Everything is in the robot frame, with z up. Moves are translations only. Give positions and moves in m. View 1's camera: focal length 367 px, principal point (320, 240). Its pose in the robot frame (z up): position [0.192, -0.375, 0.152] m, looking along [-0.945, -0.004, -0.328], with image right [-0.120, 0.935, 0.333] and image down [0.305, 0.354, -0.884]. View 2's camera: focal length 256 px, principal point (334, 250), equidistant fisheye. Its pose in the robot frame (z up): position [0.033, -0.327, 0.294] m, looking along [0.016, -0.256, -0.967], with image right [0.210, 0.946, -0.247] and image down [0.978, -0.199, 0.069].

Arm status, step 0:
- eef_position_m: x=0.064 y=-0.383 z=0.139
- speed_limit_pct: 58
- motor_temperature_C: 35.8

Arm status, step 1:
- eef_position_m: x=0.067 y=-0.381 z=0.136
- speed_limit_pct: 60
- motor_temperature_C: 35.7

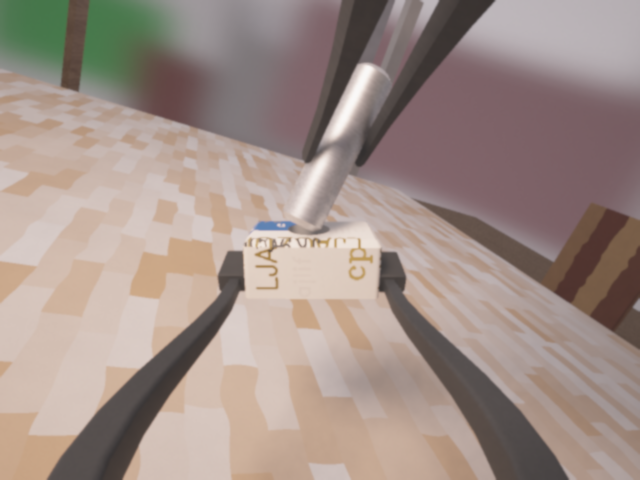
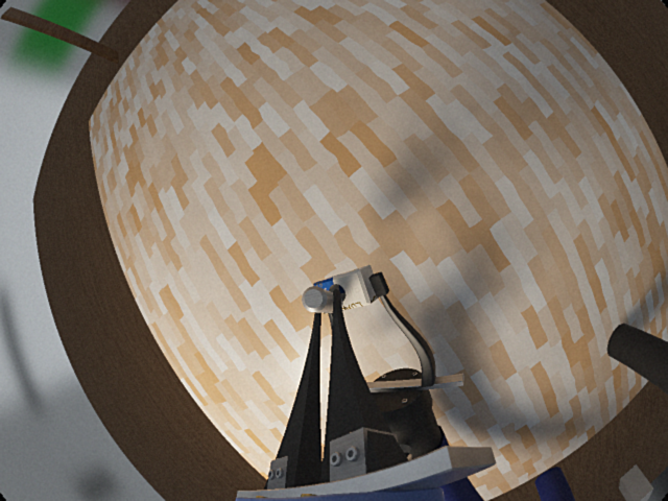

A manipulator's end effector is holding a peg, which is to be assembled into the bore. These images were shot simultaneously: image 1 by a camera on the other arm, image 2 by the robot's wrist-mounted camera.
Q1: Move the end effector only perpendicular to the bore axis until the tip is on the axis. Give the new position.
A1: x=0.060 y=-0.379 z=0.137
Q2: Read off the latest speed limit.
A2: 60%
